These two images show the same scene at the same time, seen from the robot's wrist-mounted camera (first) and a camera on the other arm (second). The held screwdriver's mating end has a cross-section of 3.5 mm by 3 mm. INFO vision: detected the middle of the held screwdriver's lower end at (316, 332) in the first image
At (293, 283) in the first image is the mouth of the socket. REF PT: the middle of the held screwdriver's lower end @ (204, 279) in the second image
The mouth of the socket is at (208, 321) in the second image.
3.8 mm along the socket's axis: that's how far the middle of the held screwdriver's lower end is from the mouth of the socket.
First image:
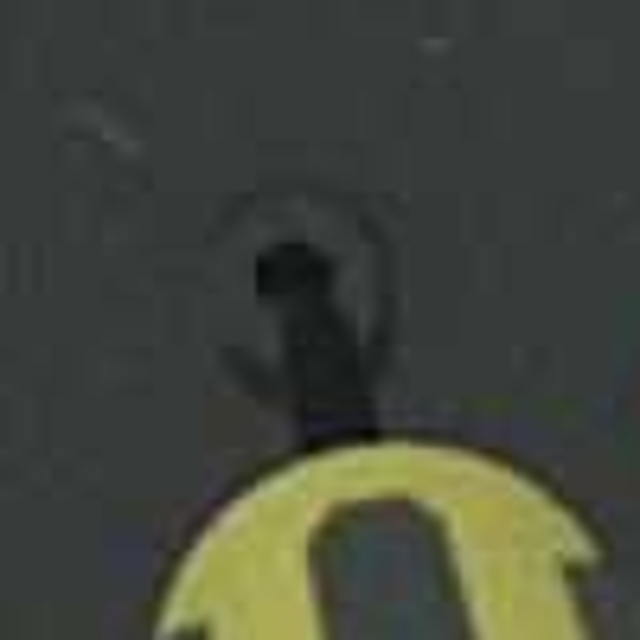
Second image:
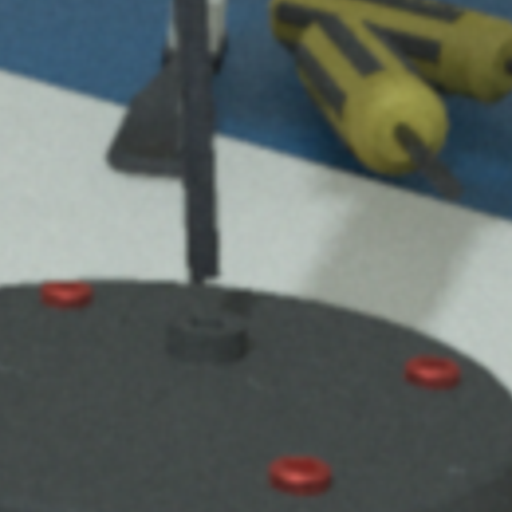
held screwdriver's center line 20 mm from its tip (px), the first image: (351, 487)
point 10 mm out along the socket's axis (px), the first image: (277, 353)
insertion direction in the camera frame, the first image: [0.02, -0.42, 0.91]
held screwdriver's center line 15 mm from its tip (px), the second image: (196, 128)
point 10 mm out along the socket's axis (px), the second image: (215, 222)
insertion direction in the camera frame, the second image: [-0.07, 0.98, 0.19]
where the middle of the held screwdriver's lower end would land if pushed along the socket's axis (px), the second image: (201, 316)
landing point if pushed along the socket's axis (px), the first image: (322, 307)
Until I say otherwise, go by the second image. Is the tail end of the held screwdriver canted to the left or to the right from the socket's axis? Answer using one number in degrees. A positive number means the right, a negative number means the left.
-7
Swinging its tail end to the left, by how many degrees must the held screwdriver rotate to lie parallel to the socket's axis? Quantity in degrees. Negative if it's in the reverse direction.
-7
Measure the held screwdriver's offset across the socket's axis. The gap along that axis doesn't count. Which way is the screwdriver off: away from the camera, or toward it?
away
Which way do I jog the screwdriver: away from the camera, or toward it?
toward
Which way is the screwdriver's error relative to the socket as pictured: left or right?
Left
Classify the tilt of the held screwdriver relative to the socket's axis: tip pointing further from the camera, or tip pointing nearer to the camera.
nearer
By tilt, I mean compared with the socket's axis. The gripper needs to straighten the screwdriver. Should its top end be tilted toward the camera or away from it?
toward
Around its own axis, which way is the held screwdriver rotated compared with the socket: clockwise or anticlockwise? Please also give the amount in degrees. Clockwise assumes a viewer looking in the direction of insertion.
0°
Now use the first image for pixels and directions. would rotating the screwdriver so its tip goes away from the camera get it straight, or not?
no
